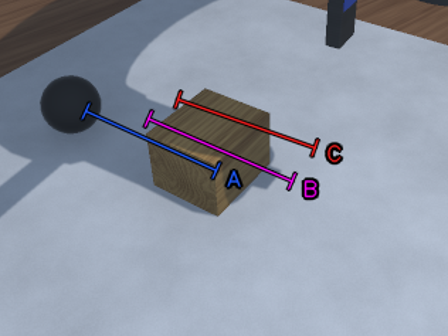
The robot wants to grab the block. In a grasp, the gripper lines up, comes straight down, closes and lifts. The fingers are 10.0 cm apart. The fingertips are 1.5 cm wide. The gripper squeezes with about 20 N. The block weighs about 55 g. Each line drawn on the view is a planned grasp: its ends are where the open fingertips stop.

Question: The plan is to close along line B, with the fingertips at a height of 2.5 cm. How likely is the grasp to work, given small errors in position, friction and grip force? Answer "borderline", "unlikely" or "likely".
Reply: likely
